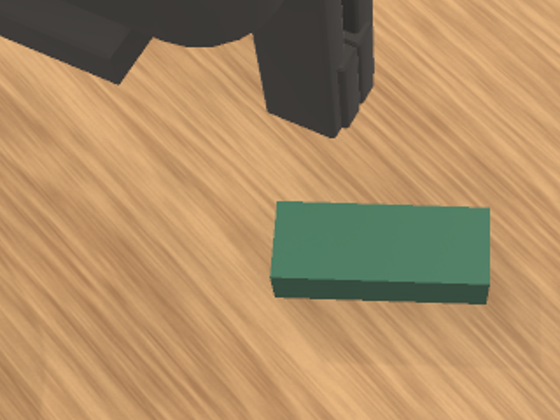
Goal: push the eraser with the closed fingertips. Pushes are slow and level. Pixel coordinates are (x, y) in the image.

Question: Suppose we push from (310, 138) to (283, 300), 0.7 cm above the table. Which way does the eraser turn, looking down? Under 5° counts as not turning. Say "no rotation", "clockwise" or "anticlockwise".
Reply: anticlockwise
